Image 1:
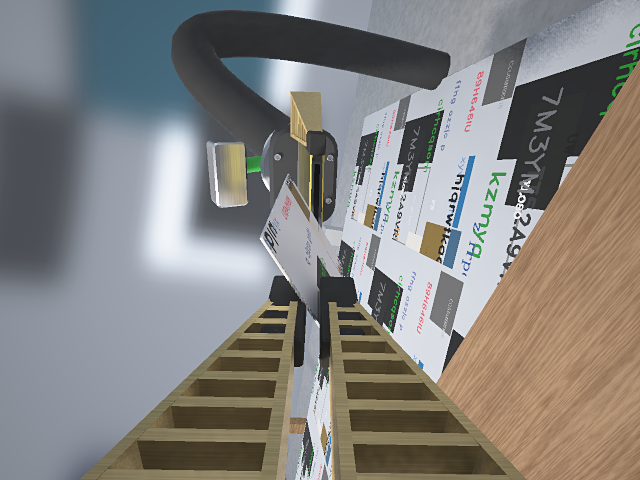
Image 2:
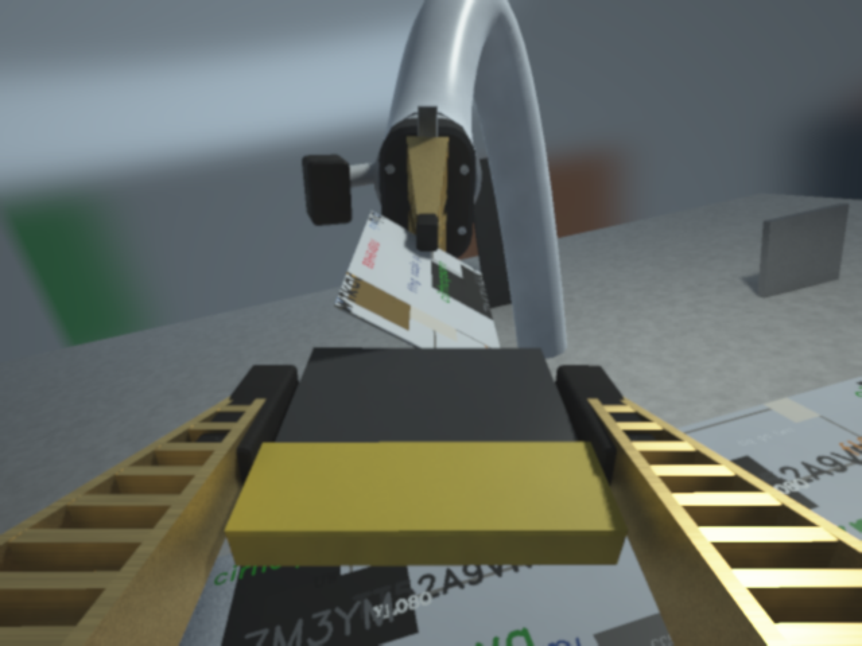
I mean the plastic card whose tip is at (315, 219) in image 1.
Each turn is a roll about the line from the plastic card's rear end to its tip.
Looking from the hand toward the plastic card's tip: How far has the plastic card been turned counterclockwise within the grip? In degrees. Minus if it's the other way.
+31
